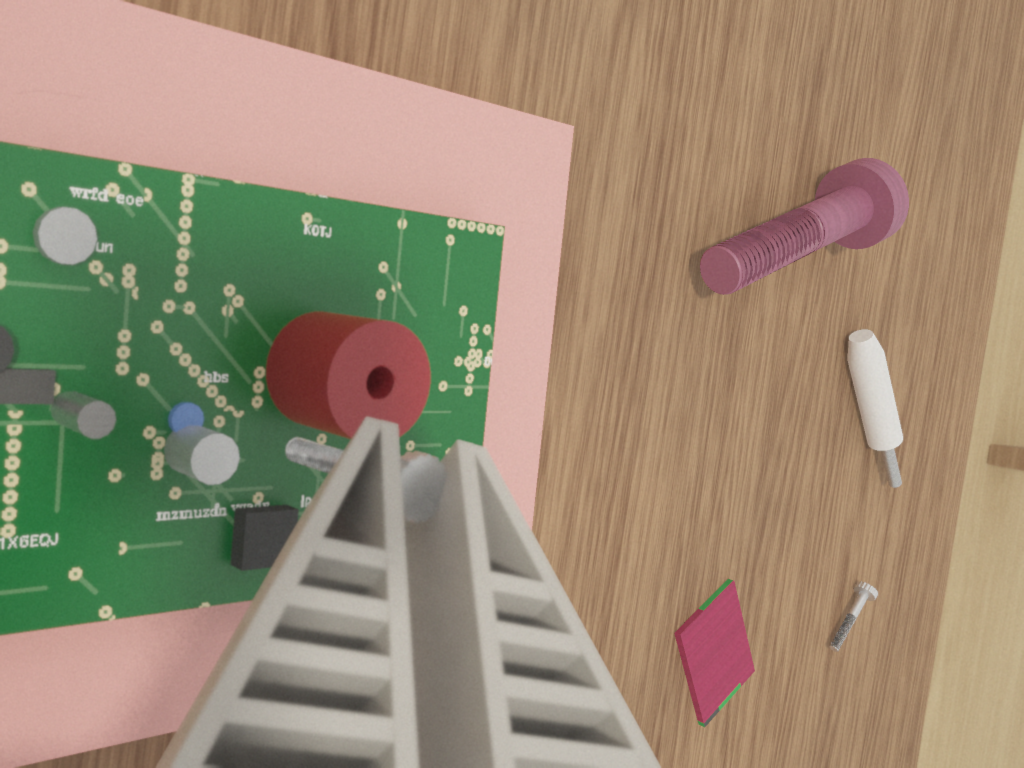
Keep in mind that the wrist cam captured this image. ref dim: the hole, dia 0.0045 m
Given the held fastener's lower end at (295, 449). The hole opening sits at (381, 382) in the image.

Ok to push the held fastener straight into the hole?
No. Tilt the held fastener's rear end 3 deg closer to the camera, pivoting on its leading end. Move the held fastener 10.9 mm up in the image and 14.2 mm farther from the camera. Then push it straight in.
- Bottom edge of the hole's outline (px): (376, 399)
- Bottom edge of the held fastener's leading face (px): (292, 461)
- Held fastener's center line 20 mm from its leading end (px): (402, 482)
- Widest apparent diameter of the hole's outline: 33 px
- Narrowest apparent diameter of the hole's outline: 27 px
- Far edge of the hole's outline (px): (393, 386)
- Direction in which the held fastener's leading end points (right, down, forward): [-0.71, -0.13, 0.69]
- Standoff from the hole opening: 6.5 mm
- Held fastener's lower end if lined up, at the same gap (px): (410, 389)
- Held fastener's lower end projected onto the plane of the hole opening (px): (268, 440)
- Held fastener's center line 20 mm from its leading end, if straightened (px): (394, 482)
